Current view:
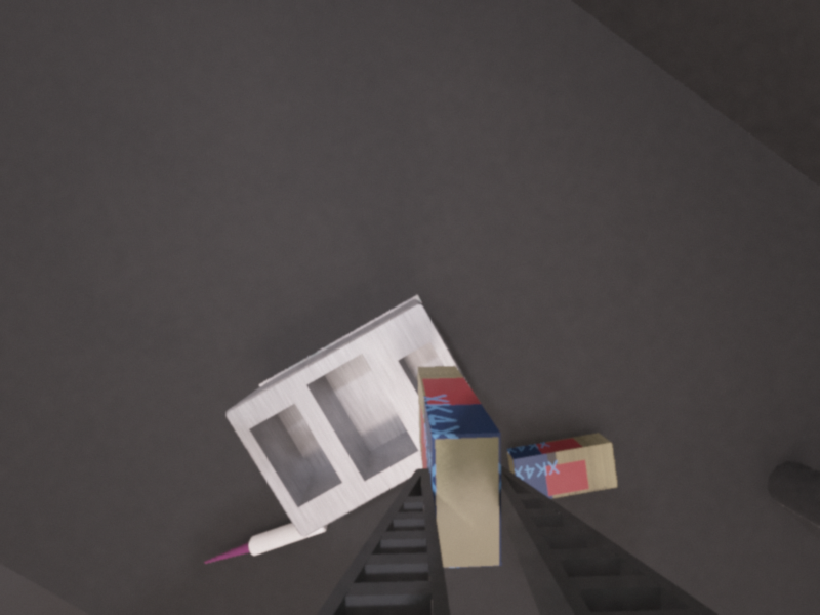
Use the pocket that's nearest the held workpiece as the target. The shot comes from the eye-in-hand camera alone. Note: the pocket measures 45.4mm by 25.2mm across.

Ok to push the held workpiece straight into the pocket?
No. Turn the held workpiece 28° anticlockwise, as seen from its rear end. Then guide it straight in.
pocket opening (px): (430, 380)
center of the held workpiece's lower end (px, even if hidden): (437, 403)
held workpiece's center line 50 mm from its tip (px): (450, 445)
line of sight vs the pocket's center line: 16°
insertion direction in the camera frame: [-0.03, -0.06, 1.00]
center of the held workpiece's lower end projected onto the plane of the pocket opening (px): (429, 378)
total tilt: 0°
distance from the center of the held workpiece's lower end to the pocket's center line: 1 mm
